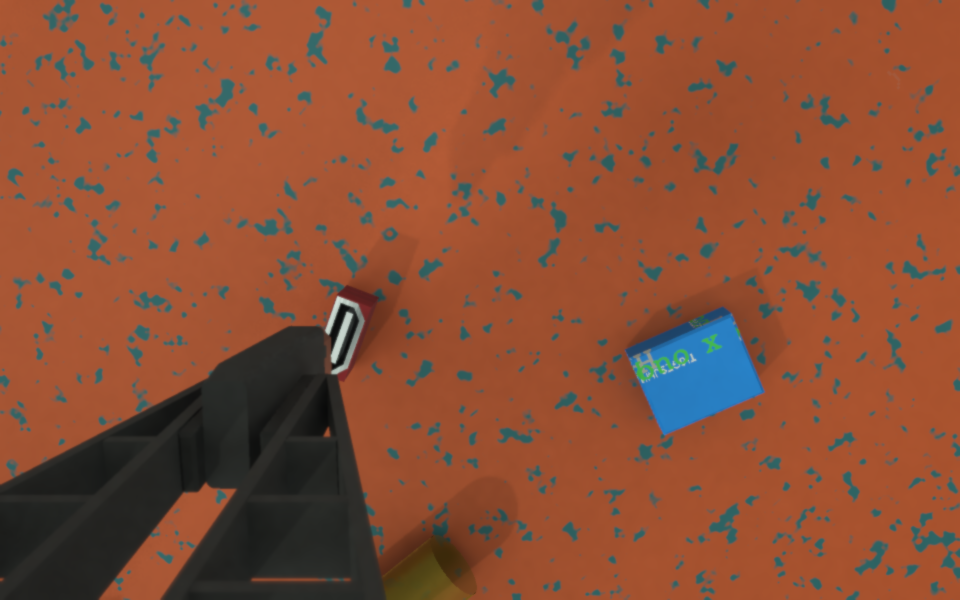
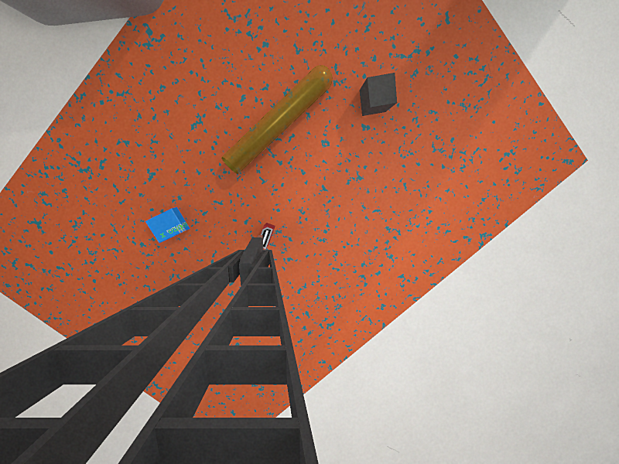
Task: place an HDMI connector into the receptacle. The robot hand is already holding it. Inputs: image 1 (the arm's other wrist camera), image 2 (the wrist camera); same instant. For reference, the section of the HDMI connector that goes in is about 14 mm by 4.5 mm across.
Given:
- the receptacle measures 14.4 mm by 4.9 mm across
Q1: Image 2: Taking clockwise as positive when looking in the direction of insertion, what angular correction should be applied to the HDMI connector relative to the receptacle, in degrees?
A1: 21°

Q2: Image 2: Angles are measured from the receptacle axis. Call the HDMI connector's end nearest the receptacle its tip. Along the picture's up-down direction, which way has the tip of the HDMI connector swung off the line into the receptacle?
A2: Upward

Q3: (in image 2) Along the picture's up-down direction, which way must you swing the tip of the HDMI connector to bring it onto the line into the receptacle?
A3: Downward

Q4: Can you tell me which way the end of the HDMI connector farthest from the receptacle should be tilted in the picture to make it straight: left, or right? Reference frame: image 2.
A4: Left

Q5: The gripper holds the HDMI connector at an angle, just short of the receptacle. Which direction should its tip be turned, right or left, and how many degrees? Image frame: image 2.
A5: Right, 3 degrees

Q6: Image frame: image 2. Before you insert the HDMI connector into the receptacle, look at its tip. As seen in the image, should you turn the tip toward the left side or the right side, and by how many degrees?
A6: The right side, 3 degrees
